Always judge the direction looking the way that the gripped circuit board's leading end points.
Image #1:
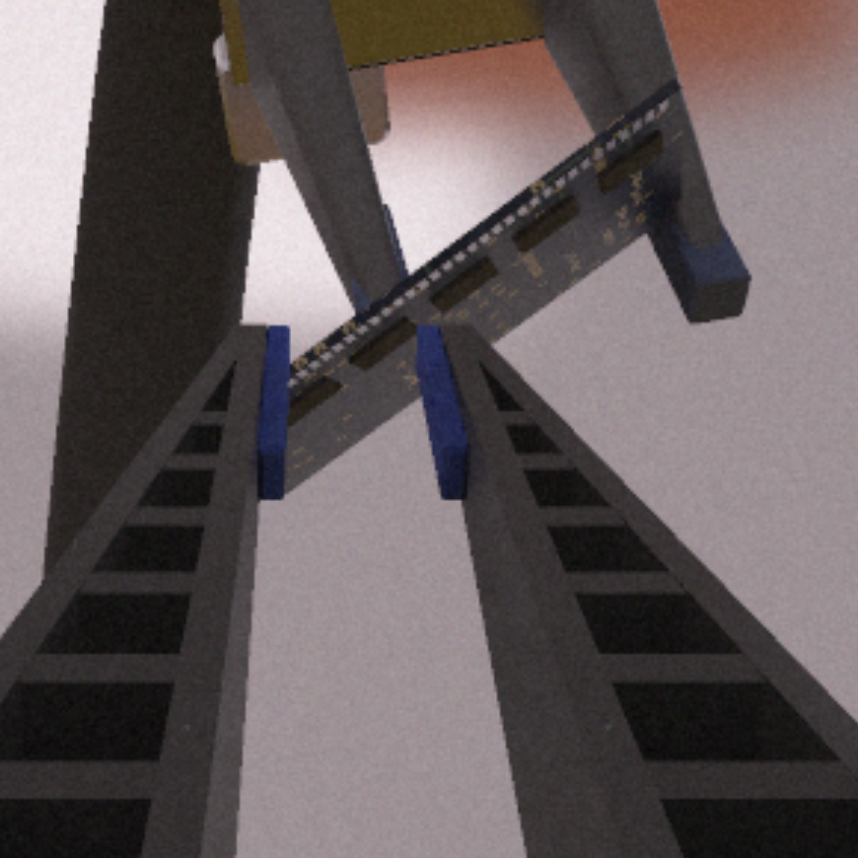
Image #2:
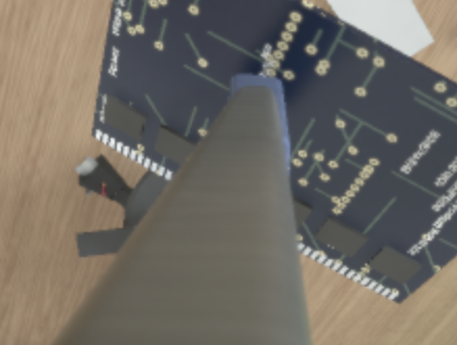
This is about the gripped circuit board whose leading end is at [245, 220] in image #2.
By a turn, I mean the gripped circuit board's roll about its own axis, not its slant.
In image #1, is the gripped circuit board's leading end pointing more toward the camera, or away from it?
Toward

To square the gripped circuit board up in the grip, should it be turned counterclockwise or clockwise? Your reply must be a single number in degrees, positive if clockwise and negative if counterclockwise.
-24
